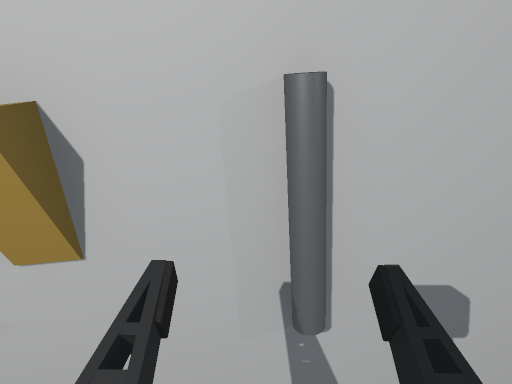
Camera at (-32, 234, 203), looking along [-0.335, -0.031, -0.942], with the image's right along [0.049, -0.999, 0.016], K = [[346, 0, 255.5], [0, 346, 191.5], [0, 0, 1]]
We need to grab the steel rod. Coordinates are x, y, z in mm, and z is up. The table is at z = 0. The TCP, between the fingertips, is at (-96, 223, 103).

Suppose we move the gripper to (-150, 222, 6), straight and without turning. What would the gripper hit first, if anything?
The steel rod

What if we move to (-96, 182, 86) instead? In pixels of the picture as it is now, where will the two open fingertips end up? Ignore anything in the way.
(293, 249) and (462, 252)

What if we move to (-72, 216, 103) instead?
(196, 203) and (406, 208)
